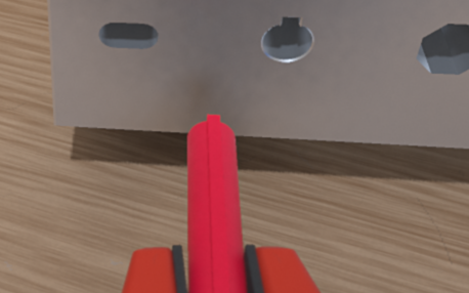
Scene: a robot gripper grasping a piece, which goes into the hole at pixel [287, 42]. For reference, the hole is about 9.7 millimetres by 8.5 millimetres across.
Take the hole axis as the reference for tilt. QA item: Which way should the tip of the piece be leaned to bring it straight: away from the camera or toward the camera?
The tip should be leaned 6° toward the camera.

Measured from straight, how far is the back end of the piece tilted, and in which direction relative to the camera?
6°, toward the camera

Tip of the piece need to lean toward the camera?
Yes

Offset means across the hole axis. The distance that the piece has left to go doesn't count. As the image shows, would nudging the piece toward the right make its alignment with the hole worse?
No

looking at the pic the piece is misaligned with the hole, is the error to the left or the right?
to the left

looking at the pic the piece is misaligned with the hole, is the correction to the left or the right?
to the right
